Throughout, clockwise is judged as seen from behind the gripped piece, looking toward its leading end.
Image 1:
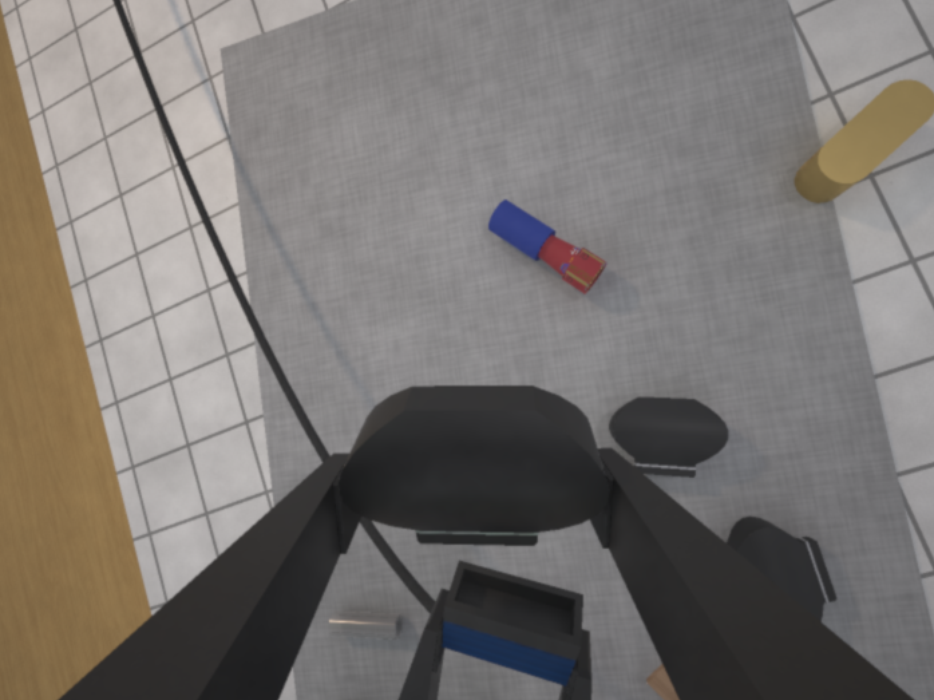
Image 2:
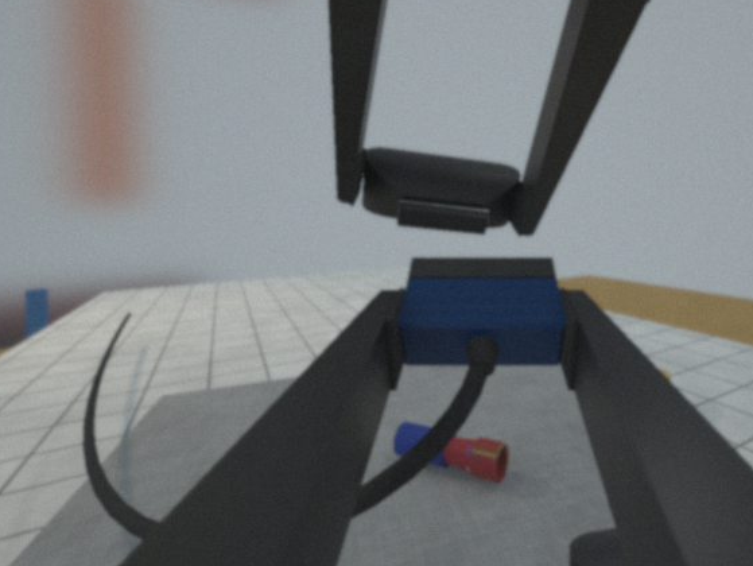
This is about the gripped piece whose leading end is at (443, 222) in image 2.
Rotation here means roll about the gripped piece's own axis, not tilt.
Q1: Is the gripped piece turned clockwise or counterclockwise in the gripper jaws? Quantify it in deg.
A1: Clockwise, 4°
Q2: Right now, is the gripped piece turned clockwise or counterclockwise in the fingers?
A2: Clockwise
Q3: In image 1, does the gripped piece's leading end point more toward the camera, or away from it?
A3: Away
